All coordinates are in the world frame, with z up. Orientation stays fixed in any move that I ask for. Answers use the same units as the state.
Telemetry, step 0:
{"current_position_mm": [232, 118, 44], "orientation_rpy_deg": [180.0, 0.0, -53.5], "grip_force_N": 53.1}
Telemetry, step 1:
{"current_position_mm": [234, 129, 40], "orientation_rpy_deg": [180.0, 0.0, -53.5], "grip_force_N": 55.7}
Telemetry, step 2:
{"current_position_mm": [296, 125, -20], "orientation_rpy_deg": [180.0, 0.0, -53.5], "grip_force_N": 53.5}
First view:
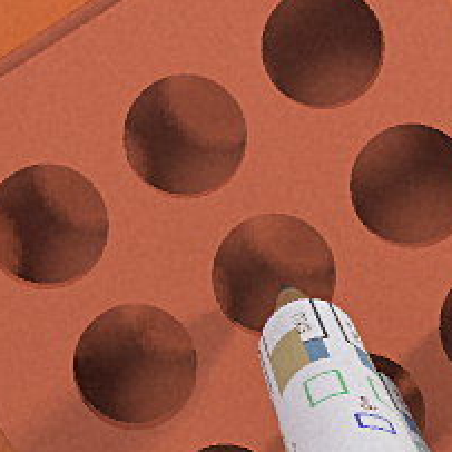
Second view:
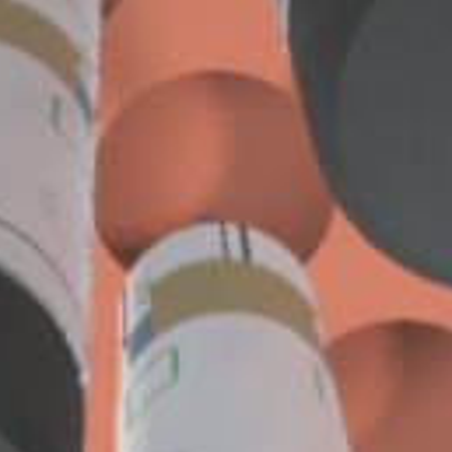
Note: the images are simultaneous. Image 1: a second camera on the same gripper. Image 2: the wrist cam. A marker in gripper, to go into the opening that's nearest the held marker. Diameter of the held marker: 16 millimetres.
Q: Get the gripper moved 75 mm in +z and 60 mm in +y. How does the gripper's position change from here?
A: [0, 60, 75]
